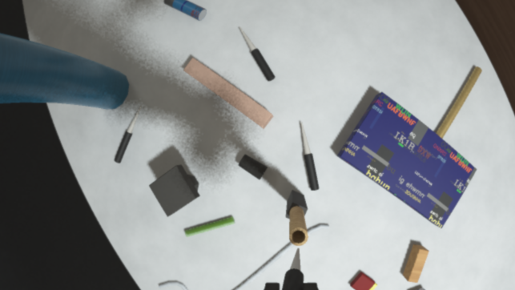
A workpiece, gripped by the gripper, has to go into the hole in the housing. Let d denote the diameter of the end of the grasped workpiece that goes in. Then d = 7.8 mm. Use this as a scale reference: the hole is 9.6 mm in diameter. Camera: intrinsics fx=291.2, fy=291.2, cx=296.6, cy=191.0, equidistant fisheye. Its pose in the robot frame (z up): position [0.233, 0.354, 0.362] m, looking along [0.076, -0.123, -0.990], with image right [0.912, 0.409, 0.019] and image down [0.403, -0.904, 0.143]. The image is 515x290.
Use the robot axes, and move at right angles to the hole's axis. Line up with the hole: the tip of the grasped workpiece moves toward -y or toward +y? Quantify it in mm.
6 mm +y
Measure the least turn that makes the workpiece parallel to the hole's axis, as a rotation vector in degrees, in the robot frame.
[-5, 3, 0]
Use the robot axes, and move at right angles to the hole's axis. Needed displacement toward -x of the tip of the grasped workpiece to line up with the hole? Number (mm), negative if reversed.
3
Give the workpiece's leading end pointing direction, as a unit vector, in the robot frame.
[0.04, 0.09, -0.99]
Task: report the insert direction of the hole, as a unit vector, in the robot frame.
[0.00, 0.00, -1.00]
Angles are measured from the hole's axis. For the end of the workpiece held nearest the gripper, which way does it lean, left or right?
left
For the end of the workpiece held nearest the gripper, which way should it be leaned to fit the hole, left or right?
right
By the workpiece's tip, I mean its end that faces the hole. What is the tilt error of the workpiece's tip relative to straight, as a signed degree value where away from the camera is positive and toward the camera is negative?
-4°
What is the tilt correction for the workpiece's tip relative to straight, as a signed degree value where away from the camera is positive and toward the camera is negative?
+4°
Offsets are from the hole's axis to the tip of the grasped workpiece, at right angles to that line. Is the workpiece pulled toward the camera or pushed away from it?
pushed
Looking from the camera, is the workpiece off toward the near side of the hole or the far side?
Far side
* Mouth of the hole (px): x=298, y=236
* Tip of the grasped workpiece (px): x=298, y=248
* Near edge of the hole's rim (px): x=298, y=230
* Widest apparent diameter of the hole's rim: 14 px
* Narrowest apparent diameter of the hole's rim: 13 px
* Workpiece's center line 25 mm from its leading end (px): x=296, y=264
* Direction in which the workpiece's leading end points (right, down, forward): [0.06, -0.21, 0.98]
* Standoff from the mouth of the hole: 6 mm
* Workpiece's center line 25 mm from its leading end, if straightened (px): x=299, y=262
